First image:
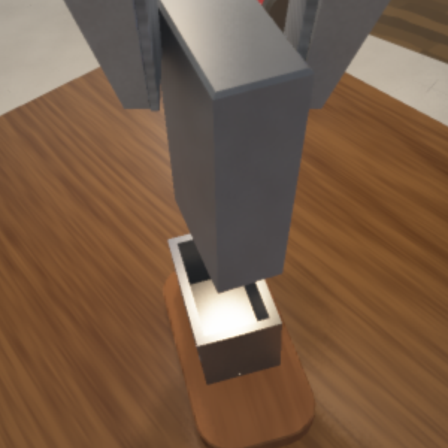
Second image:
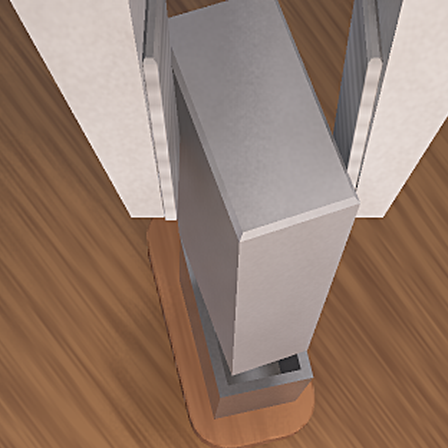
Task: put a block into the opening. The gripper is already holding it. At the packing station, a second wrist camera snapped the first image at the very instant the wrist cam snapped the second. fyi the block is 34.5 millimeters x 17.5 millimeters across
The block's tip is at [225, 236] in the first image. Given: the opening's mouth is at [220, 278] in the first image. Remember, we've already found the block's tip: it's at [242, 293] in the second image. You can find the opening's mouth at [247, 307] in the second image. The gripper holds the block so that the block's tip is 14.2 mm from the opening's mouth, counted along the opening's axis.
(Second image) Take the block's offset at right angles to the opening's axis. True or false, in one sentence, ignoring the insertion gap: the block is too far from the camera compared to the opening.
False, it is not too far from the camera.

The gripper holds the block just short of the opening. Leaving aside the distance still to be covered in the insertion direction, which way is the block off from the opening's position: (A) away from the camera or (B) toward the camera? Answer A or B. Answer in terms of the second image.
B

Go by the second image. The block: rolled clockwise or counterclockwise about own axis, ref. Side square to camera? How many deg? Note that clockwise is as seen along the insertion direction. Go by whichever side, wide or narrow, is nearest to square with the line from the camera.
24.0 deg counterclockwise

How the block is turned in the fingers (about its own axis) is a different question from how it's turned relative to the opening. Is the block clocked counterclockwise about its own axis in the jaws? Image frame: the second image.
Yes

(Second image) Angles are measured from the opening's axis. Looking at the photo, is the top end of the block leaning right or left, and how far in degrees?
Left, 4.8°

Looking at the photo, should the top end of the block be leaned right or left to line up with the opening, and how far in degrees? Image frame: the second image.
Right, 4.8°

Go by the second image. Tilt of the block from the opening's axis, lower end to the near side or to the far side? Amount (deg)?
1.6 deg to the near side

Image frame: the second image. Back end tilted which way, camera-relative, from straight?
Away from the camera.

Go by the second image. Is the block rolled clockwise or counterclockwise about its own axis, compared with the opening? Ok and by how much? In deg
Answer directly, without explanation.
5.7 deg counterclockwise

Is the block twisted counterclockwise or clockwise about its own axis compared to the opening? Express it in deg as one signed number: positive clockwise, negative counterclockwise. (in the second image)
-5.7

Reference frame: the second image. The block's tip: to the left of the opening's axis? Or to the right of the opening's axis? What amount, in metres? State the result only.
0.0019 m left

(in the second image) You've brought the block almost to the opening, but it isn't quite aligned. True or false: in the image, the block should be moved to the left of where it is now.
False
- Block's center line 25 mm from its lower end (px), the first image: [225, 161]
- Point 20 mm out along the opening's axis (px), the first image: [214, 228]
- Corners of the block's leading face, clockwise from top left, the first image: [178, 202], [231, 187], [278, 274], [219, 292]
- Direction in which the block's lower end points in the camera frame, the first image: [0.03, 0.48, 0.87]
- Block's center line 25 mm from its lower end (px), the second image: [247, 229]
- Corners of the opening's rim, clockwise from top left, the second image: [192, 245], [265, 232], [301, 369], [228, 385]
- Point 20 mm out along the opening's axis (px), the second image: [257, 270]
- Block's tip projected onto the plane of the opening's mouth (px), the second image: [236, 317]
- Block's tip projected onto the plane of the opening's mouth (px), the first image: [229, 270]

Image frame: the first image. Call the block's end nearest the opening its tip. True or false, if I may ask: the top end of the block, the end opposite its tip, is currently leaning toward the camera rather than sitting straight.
True

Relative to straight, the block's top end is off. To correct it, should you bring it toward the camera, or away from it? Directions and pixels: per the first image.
away
